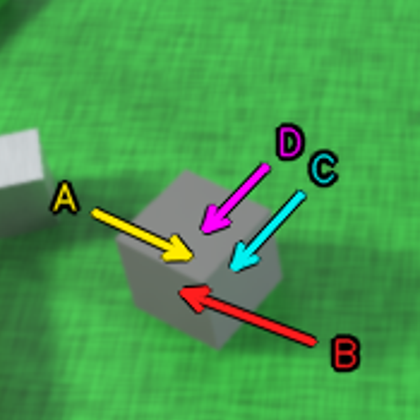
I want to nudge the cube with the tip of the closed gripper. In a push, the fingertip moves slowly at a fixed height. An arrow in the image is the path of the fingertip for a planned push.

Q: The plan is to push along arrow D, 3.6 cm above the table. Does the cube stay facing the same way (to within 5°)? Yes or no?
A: Yes
